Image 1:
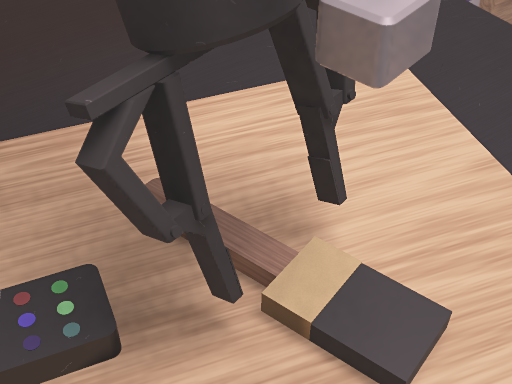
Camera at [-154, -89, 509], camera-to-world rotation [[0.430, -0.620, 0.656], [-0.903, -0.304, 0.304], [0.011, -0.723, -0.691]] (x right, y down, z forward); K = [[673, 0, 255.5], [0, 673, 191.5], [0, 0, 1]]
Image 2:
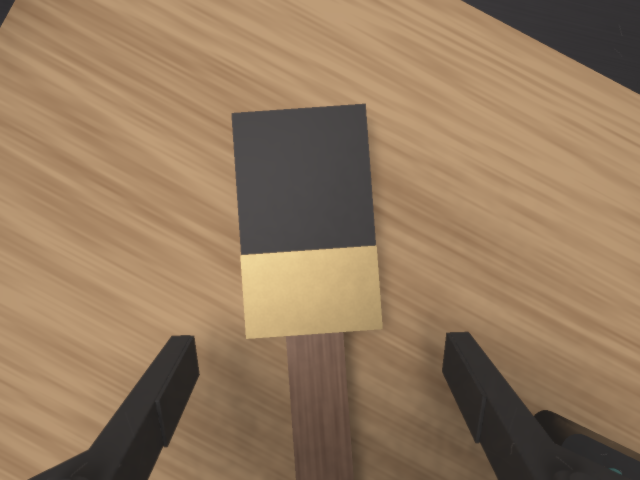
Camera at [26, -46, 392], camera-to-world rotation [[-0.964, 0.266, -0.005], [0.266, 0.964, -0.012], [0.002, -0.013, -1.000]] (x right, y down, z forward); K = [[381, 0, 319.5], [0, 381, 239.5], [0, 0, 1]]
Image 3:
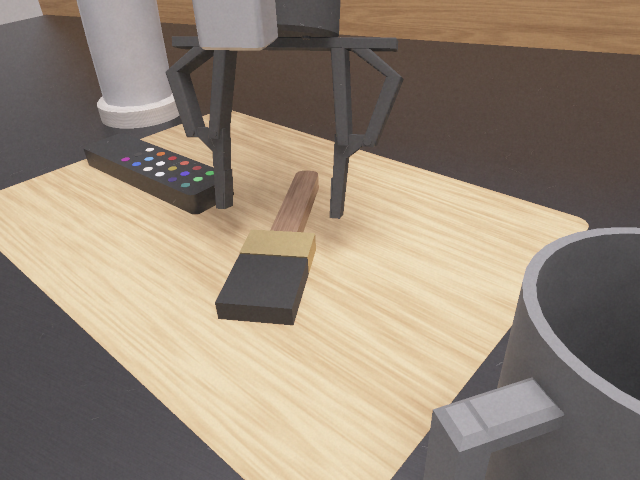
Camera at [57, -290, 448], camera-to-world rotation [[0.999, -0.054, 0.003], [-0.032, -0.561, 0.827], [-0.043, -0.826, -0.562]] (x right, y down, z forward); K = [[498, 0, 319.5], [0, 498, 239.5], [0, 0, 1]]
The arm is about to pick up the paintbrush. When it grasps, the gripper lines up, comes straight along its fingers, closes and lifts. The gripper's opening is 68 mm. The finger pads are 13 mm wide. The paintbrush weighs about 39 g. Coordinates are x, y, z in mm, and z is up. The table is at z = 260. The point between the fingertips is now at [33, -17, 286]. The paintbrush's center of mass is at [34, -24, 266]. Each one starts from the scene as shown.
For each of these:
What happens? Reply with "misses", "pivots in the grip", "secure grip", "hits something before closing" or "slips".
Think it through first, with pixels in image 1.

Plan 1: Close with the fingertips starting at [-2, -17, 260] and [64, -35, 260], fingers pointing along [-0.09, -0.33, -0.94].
Open fingertips: [250, 339] and [339, 250]
Their height above the table: 0 mm
Way in: a finger hits the table at [229, 340].
Answer: hits something before closing

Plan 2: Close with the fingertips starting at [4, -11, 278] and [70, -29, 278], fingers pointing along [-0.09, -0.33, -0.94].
Open fingertips: [243, 299] and [336, 212]
Their height above the table: 18 mm
Way in: clear.
Between the pads: nothing. They close 4 mm short of it.
Answer: misses
